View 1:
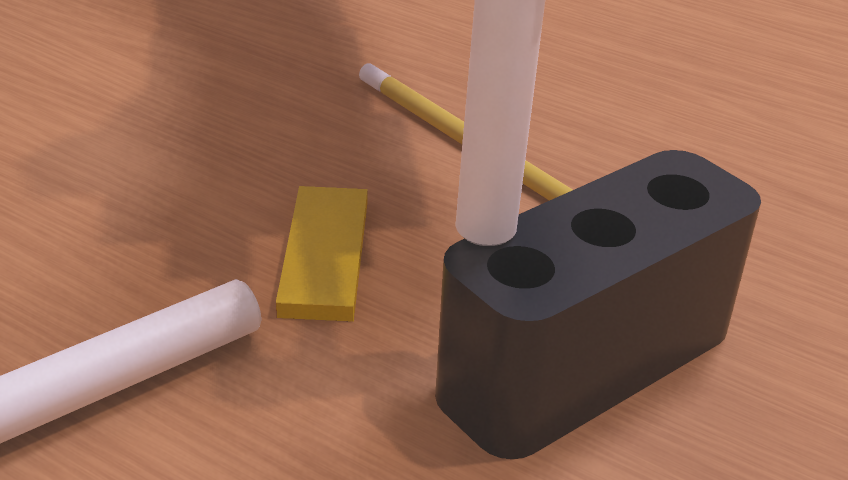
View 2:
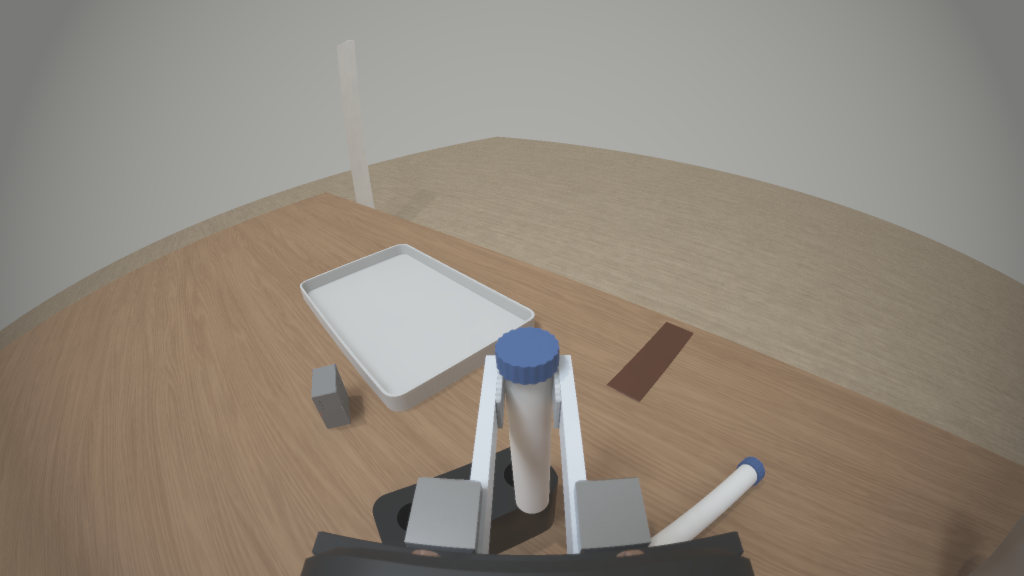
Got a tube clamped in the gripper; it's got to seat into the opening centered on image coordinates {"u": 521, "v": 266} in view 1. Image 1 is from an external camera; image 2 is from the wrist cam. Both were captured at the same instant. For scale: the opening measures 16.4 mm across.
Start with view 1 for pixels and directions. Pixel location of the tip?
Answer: [485, 229]

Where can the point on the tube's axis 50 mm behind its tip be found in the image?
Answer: [504, 49]

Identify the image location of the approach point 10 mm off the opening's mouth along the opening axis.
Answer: [524, 233]

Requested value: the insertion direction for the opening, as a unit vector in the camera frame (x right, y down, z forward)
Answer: [-0.04, 0.80, 0.60]

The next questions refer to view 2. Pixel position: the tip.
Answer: [532, 500]

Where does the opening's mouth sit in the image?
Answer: [520, 474]

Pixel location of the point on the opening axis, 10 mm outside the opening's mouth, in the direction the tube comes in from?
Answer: [520, 463]

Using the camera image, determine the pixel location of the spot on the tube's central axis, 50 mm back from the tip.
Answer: [530, 437]

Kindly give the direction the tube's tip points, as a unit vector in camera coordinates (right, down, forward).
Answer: [0.05, 0.86, 0.50]

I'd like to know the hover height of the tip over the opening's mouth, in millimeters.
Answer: 0.3 mm

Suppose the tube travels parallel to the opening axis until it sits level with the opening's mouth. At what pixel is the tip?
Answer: [532, 500]

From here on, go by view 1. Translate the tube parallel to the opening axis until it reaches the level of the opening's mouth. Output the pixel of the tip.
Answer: [485, 230]

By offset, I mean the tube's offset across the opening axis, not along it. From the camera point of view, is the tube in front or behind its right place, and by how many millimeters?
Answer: Behind, 13.3 mm

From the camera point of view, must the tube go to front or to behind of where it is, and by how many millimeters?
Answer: To front, 13.3 mm

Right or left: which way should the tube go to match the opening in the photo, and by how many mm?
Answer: Right, 9.4 mm

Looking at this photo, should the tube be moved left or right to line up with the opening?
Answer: It should be moved right.

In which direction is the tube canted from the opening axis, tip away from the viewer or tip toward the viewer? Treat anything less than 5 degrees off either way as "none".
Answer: none

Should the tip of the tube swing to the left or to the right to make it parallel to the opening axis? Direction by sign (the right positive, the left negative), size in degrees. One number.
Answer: +1

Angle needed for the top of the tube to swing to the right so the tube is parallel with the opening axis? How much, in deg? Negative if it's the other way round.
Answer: -1

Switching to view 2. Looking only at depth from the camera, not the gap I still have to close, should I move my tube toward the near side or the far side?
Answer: Toward the far side.
